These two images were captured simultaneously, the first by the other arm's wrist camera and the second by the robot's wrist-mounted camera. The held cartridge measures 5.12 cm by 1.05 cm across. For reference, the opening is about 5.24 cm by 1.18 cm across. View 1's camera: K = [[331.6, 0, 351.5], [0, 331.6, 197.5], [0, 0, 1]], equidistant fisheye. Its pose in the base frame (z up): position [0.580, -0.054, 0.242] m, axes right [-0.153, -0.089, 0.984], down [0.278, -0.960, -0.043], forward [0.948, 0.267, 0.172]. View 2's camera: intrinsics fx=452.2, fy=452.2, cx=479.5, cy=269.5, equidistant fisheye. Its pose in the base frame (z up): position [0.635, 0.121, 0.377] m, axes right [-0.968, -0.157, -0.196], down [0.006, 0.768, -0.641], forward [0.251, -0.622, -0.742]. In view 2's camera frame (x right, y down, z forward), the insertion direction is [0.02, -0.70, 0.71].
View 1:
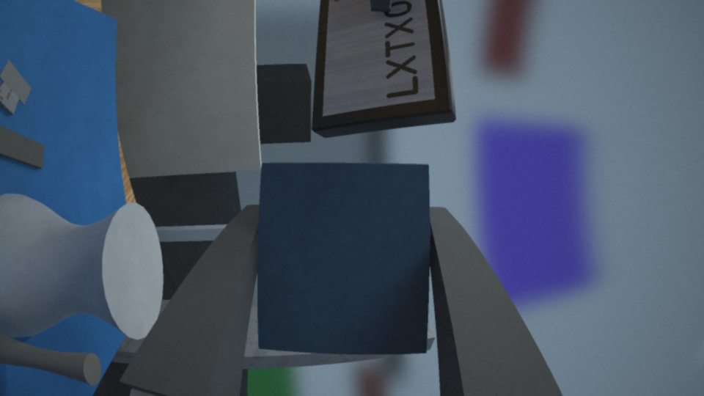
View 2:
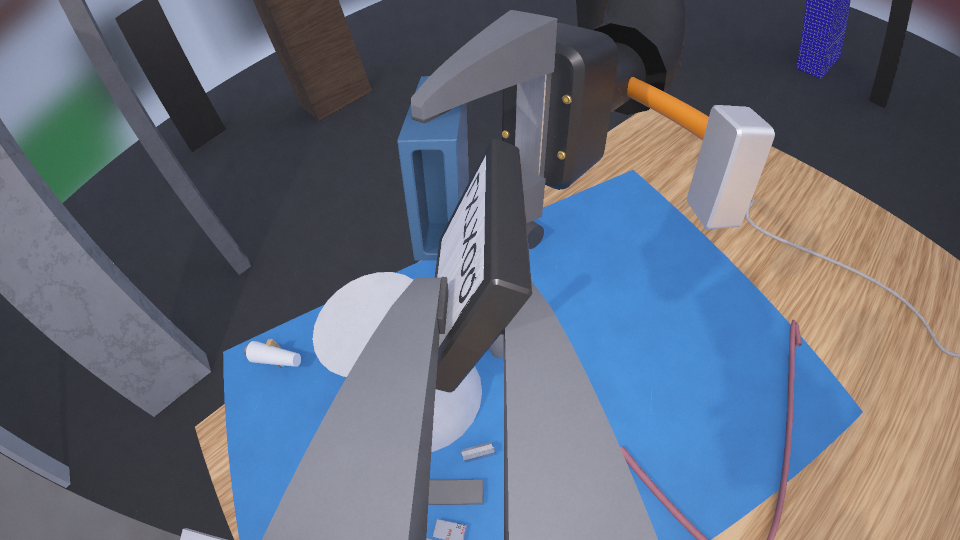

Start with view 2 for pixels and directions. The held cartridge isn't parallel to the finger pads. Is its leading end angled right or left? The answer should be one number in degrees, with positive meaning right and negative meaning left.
0.0

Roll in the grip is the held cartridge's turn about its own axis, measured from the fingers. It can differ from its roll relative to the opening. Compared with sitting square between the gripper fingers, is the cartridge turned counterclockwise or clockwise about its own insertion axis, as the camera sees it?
Clockwise

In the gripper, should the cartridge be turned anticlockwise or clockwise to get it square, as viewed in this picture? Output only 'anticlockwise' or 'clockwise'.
anticlockwise

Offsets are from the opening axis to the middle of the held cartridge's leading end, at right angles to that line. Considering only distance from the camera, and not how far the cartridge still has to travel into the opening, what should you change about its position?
Move it farther from the camera

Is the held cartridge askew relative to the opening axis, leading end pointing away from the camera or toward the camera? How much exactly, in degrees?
0.0°

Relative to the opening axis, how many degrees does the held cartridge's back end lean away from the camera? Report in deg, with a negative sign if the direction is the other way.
0.0

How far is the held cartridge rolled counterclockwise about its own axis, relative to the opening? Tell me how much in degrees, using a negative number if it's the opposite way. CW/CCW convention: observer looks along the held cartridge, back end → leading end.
-24.6

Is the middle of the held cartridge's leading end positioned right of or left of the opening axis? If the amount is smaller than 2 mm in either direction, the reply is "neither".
right

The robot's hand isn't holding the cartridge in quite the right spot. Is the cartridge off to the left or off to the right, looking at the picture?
It's off to the right.
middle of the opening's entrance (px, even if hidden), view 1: (345, 169)
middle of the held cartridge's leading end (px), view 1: (381, 126)
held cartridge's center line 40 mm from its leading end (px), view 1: (379, 31)
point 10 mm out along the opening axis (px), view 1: (345, 144)
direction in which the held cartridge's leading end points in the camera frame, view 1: [-0.01, 0.99, -0.13]
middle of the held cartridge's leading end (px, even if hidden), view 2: (476, 197)
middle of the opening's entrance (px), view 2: (432, 206)
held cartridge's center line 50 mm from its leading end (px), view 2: (471, 300)
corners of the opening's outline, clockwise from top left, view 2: (411, 151), (442, 150), (450, 254), (424, 254)
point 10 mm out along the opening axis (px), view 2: (429, 222)
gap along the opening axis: 11.3 mm
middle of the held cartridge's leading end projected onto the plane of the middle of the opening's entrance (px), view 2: (477, 180)
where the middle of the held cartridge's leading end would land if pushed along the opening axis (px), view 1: (381, 157)

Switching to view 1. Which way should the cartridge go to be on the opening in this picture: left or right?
left

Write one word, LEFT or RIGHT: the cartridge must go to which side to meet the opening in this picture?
LEFT
